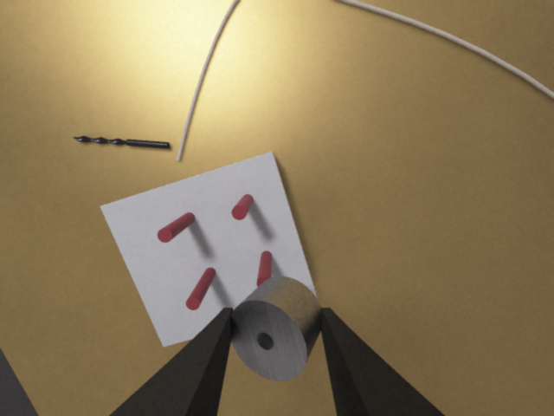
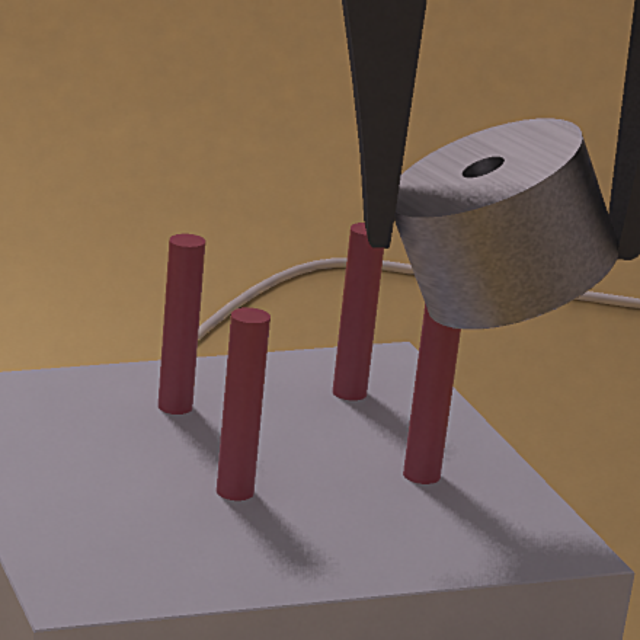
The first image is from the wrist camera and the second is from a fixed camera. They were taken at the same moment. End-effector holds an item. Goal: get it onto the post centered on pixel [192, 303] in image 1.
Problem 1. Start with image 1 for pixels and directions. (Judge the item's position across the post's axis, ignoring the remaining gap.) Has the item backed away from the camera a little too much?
No

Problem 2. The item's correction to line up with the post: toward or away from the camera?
Away

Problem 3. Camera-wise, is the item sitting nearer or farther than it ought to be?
nearer

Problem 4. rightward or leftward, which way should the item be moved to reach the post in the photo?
leftward

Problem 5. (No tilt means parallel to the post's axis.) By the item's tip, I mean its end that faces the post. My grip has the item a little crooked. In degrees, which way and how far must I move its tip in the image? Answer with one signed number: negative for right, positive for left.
24°

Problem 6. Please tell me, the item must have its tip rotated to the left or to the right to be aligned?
To the left.

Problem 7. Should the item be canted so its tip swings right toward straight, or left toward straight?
Left

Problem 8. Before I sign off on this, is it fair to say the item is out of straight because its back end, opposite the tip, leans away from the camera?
Yes

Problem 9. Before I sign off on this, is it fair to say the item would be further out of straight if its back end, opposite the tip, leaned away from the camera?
Yes
